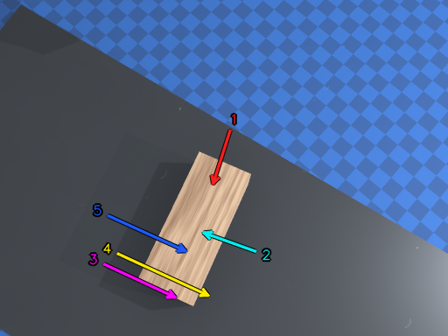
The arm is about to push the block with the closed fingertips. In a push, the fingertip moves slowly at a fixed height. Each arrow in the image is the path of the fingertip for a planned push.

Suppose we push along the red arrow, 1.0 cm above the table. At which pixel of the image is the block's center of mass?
[196, 229]

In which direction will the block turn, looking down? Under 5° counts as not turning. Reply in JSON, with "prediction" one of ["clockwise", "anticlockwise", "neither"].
{"prediction": "neither"}
